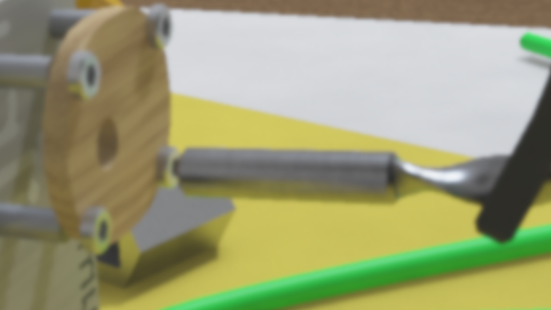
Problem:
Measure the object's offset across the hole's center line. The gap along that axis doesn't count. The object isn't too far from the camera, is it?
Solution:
Yes, it is.
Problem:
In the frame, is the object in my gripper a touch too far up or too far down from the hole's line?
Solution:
down
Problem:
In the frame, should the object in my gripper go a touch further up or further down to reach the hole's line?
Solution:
up
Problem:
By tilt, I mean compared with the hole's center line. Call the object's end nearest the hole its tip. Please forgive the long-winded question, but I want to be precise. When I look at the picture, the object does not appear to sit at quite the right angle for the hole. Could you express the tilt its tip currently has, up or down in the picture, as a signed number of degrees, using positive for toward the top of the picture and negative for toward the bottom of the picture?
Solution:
-3°
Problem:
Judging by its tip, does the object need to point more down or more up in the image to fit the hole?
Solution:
up
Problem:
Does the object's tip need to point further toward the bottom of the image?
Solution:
No
